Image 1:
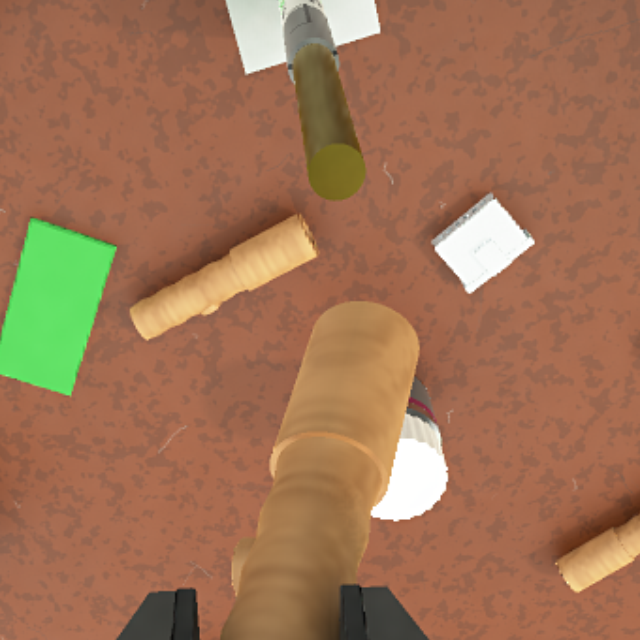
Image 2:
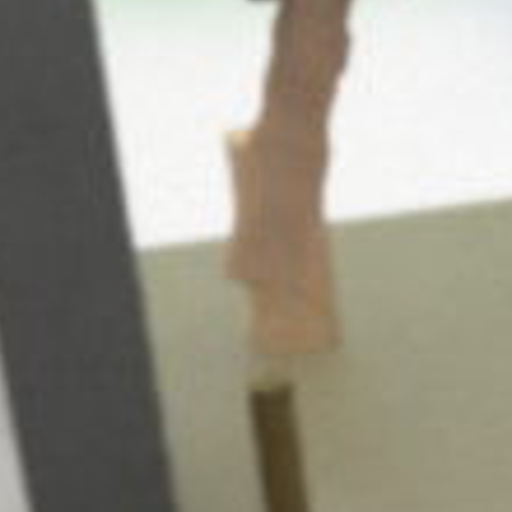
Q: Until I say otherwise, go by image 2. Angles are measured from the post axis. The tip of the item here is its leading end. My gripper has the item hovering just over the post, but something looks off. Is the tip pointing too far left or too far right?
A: Too far left.

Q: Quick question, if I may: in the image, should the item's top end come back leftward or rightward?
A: It should come back 18° leftward.

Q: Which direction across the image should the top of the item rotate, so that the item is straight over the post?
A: Left

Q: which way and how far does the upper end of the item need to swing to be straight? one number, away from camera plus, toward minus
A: -10°

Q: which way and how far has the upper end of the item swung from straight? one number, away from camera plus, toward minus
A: +10°

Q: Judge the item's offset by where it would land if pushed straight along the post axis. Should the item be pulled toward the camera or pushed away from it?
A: pulled

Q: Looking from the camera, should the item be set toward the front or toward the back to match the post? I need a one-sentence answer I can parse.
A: It should be set toward the front.

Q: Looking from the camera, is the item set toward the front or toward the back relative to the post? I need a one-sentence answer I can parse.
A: It is set toward the back.

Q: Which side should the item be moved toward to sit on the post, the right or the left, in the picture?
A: left

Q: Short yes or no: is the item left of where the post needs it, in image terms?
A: No
